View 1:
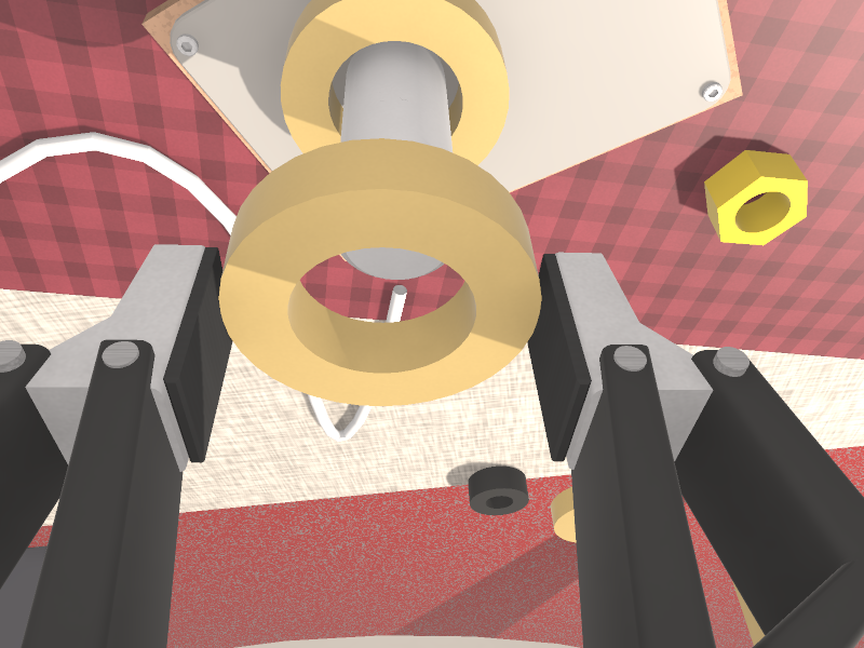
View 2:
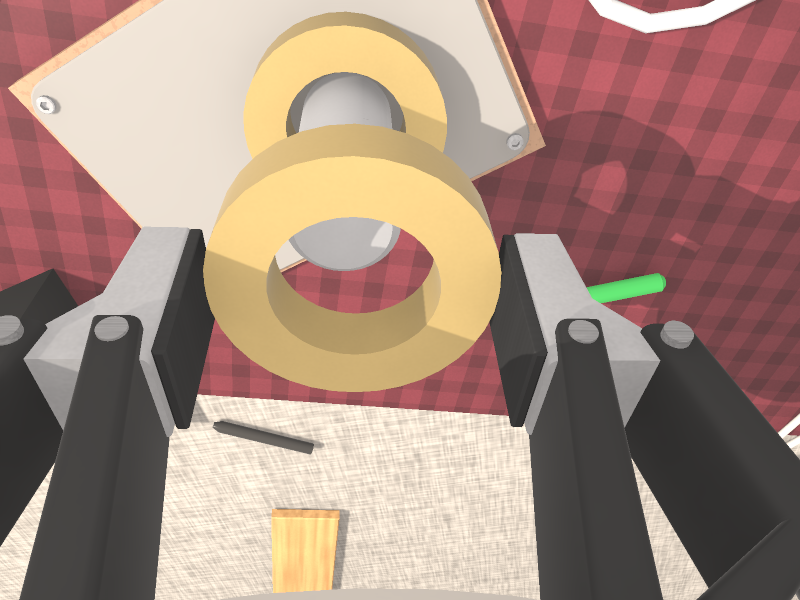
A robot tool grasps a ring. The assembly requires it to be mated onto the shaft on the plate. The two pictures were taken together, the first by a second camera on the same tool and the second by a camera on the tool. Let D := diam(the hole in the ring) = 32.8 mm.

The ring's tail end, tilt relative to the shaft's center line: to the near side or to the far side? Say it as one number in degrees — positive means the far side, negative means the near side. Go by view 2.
0
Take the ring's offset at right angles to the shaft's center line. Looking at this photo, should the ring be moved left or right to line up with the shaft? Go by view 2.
It should be moved left.
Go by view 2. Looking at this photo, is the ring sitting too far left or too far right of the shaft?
It's sitting too far right.
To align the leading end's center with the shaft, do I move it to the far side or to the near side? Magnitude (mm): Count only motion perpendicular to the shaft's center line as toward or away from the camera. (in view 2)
0.7 mm to the near side
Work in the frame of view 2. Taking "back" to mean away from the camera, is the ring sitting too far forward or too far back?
too far back
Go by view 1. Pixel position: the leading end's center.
(383, 265)
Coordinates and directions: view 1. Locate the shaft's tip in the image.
(397, 241)
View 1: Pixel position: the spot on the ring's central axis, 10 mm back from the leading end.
(383, 304)
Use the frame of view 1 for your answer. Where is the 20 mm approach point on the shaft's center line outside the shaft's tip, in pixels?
(398, 317)
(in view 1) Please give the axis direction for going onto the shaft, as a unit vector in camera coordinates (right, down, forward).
[-0.04, -0.75, 0.65]
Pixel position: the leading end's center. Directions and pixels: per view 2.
(355, 252)
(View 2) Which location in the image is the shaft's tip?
(342, 228)
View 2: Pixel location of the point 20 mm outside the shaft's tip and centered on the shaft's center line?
(340, 286)
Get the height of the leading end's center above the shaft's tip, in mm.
7.5
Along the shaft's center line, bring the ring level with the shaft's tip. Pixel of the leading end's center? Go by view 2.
(355, 232)
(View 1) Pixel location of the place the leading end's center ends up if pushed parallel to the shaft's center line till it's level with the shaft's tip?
(383, 238)
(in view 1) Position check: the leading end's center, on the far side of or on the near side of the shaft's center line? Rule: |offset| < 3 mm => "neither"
neither
